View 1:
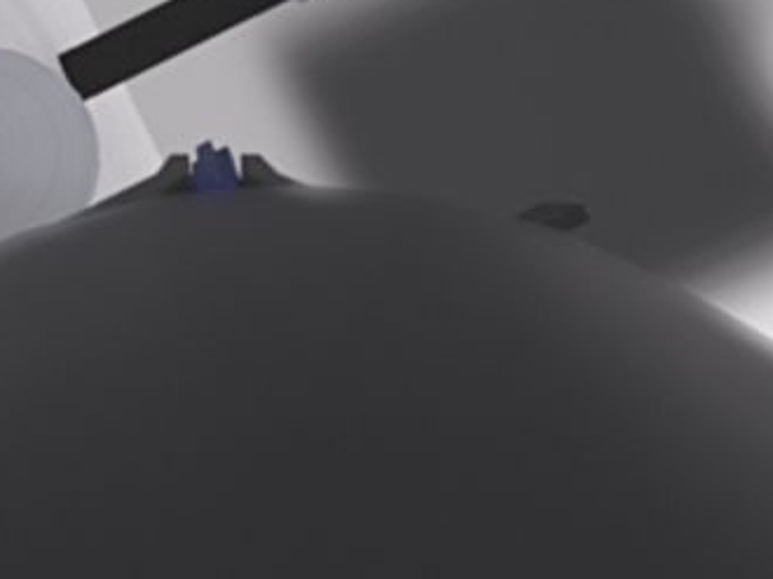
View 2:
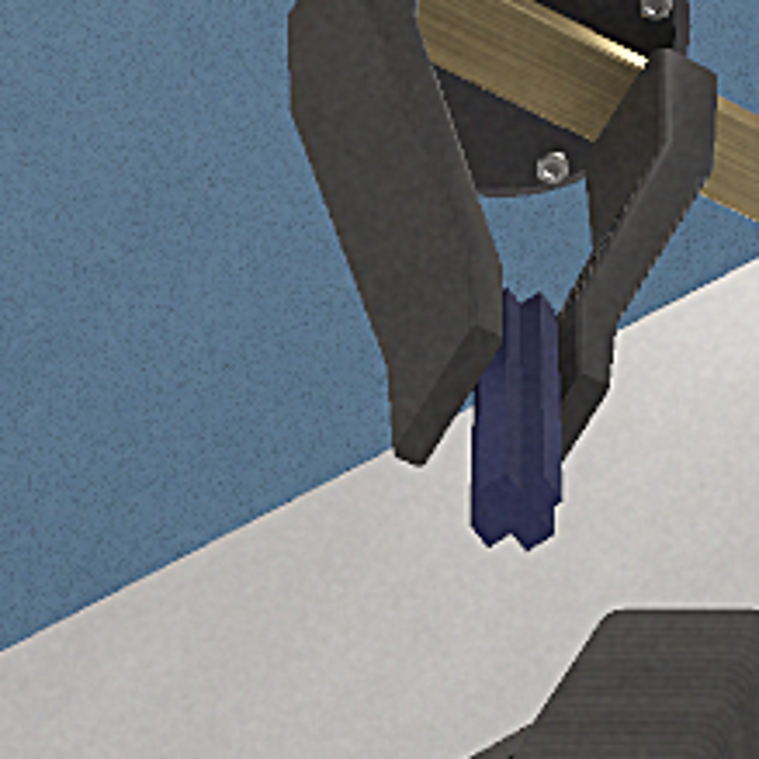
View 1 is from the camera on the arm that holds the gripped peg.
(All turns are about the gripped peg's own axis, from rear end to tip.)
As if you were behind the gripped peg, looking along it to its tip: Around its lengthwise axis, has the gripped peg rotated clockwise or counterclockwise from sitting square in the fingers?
Counterclockwise
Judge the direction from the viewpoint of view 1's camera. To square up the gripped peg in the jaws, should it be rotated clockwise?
Yes
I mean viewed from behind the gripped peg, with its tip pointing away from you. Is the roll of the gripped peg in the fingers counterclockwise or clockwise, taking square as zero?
Counterclockwise
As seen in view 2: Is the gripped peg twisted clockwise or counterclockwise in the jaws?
Clockwise
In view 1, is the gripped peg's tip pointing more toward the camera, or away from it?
Away
